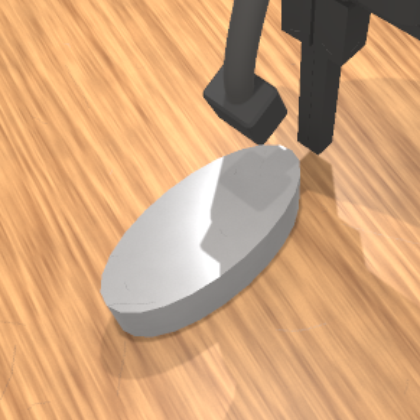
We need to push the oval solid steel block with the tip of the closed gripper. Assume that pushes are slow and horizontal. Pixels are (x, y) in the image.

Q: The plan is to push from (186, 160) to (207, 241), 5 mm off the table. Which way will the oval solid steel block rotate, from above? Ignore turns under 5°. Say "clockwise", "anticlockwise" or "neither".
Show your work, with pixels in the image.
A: In the image, it goes mostly down.
The center of mass is at (208, 238). Projected to the push's height, it's at (211, 249).
The push's line passes through the center of mass.
Pushing down, through the center of mass, slides it with almost no turn.
Answer: neither
